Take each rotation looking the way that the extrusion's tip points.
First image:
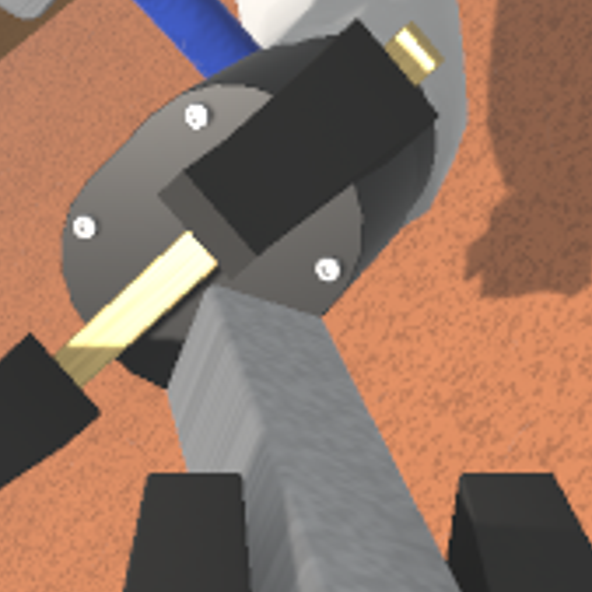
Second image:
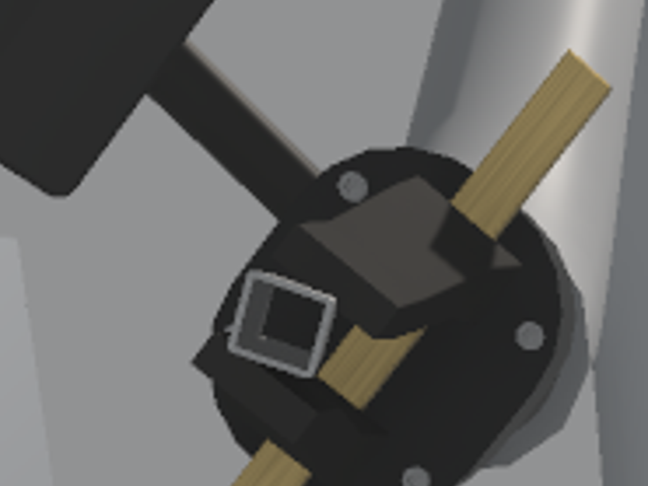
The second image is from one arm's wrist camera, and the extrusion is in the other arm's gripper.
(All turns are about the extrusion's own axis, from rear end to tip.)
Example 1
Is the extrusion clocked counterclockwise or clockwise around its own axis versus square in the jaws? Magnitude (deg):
20° clockwise

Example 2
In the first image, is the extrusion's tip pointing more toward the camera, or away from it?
Away

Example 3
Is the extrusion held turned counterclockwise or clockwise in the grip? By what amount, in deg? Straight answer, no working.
20° clockwise
